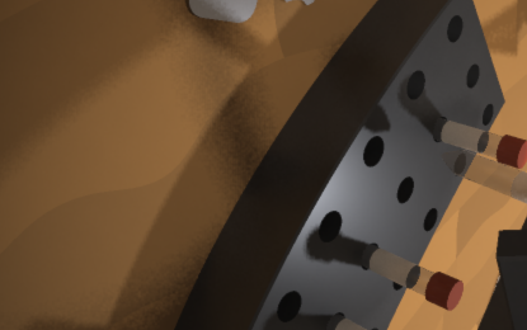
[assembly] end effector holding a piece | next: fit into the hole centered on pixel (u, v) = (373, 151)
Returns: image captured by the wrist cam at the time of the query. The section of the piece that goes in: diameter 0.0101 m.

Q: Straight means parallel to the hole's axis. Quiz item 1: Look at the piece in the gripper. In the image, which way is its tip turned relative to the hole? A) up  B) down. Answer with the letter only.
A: A
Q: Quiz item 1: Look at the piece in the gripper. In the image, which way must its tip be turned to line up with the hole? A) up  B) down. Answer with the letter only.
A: B
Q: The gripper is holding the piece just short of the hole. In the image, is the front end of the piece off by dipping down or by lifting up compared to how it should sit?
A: up
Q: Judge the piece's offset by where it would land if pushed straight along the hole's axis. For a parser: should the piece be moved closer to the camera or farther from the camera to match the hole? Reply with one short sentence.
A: It should be moved closer to the camera.
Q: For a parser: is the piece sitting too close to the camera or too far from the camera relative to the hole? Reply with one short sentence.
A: It is too far from the camera.
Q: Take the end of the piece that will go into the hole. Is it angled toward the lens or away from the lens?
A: Away from the lens
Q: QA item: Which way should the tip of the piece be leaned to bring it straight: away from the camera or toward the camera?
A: The tip should be leaned 12° toward the camera.
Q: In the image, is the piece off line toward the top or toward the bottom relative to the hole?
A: Toward the top
